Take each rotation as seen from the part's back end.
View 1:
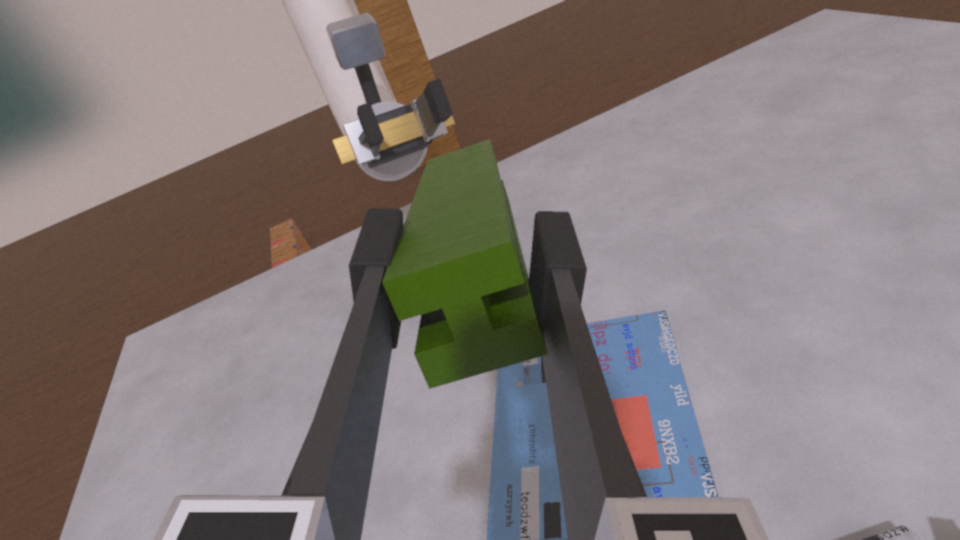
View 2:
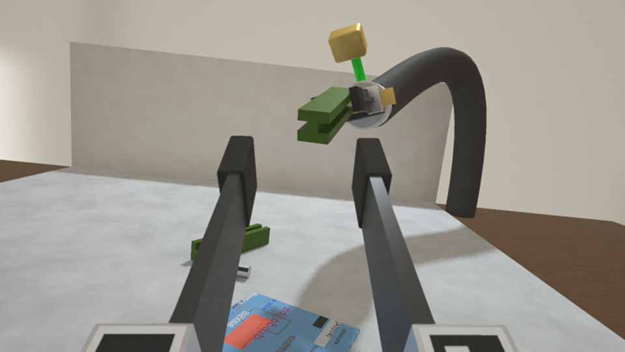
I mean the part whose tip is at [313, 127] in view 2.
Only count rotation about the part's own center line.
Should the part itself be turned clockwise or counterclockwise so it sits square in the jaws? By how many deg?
clockwise, 19.6°
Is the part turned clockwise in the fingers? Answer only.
no
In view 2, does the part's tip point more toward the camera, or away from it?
toward
